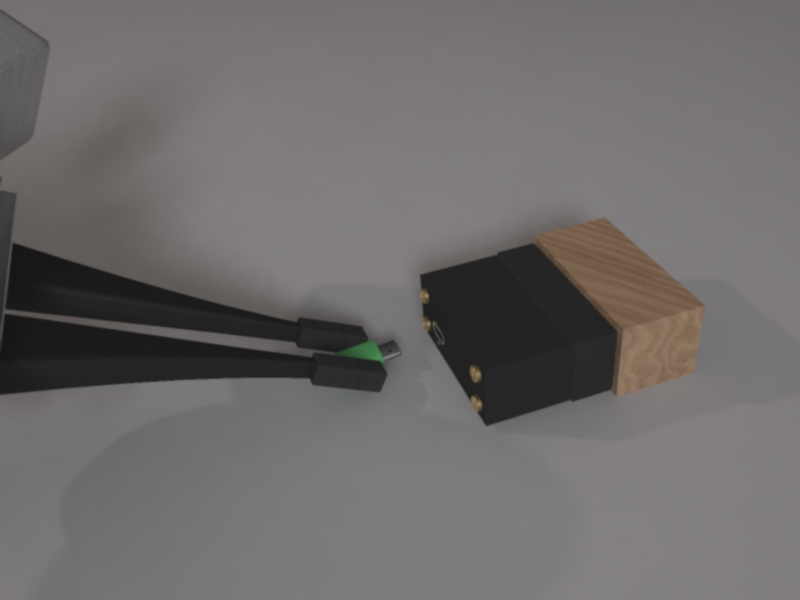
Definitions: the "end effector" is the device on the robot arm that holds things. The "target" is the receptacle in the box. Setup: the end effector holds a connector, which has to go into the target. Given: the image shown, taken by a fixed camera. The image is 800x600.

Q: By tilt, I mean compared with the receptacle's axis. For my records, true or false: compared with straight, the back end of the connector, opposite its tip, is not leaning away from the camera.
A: False

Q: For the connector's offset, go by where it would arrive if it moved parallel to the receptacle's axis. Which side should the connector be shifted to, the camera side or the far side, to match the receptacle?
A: The camera side, 6.1 mm.

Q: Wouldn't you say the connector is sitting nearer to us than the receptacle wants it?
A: No

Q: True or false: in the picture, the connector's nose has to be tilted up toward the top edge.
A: False

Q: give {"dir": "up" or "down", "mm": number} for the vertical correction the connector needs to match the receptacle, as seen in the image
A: {"dir": "up", "mm": 1.0}

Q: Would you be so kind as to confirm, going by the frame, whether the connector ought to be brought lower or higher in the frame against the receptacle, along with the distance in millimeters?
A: Higher, 1.0 mm

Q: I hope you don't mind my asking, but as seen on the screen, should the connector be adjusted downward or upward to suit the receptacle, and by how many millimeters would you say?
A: Upward, 1.0 mm
